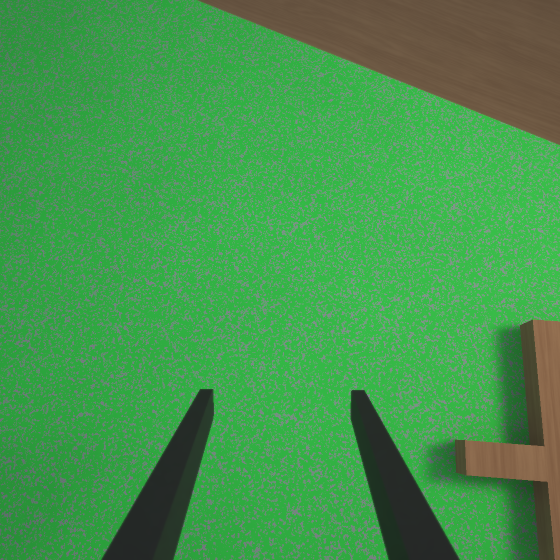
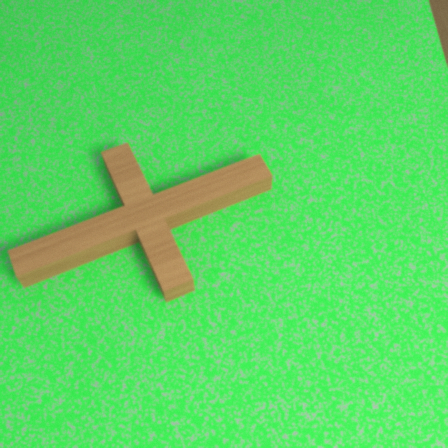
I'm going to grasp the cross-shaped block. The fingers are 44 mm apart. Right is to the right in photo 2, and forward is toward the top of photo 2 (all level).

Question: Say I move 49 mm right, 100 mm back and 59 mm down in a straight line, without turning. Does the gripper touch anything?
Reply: No
